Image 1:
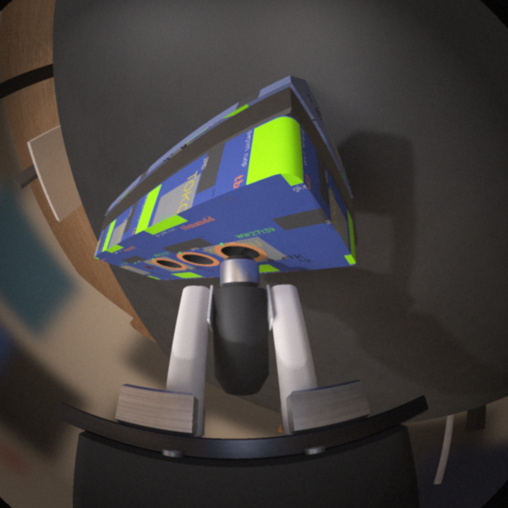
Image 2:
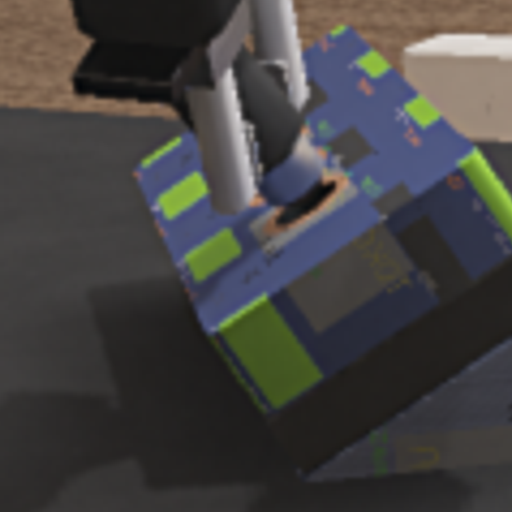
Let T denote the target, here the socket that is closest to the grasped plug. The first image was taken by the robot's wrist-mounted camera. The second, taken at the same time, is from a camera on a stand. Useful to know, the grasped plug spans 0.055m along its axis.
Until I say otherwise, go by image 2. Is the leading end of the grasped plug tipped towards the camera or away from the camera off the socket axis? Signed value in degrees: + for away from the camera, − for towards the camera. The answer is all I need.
6

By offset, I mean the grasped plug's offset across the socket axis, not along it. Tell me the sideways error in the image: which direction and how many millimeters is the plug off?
Right, 1 mm

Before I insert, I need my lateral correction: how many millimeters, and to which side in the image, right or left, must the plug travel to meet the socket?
1 mm, left

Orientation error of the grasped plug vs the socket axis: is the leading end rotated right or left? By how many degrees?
Right, 4°

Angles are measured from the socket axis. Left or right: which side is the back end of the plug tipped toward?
Left

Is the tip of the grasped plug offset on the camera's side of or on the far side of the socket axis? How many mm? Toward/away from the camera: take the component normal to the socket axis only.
Camera's side, 1 mm

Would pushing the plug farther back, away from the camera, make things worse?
No
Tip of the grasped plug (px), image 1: (239, 259)
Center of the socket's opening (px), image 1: (240, 253)
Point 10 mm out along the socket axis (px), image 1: (237, 274)
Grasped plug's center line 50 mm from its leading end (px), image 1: (241, 378)
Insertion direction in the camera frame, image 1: [0.11, -0.94, 0.32]
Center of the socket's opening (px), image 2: (305, 204)
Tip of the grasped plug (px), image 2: (302, 190)
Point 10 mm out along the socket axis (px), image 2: (281, 169)
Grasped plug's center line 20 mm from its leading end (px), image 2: (250, 127)
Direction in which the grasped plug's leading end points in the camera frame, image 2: [0.63, 0.73, 0.25]
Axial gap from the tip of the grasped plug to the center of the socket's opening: 3 mm
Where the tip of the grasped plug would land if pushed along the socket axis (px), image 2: (310, 202)
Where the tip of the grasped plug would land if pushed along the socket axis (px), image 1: (240, 251)
